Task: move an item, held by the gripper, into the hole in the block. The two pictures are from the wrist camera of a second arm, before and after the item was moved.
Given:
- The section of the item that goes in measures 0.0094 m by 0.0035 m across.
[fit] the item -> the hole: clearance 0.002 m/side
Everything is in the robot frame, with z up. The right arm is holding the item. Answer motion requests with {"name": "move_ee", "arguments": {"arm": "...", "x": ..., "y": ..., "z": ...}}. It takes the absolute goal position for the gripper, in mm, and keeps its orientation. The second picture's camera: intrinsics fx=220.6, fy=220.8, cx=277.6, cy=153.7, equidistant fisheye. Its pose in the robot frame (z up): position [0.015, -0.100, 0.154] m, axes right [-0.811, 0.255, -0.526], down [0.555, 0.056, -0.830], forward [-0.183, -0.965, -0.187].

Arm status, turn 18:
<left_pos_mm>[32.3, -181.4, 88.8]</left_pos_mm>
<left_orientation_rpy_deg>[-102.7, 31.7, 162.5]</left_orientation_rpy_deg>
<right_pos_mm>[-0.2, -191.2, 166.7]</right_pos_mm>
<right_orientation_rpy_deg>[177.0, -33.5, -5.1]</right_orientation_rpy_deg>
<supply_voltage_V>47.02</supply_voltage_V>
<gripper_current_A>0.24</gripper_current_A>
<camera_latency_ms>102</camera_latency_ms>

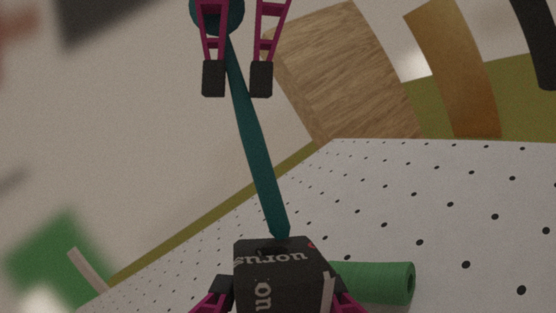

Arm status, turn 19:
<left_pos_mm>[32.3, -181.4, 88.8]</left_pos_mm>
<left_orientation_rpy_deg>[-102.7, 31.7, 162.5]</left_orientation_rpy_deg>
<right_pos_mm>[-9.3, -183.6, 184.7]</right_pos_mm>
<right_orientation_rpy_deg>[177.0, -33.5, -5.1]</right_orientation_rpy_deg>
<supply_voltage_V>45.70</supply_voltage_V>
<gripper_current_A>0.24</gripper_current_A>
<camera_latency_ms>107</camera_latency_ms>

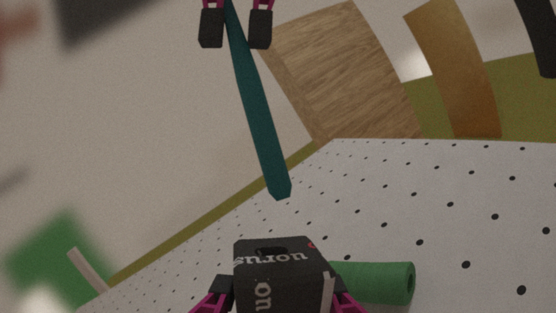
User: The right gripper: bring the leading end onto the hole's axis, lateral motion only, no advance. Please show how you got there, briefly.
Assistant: Now at [-9.3, -183.6, 184.7]
Move by [4.1, 1.5, 2.7]
x: -9.3 + 4.1 = -5.2
y: -183.6 + 1.5 = -182.1
z: 184.7 + 2.7 = 187.4
Answer: {"name": "move_ee", "arguments": {"arm": "right", "x": -5.2, "y": -182.1, "z": 187.4}}
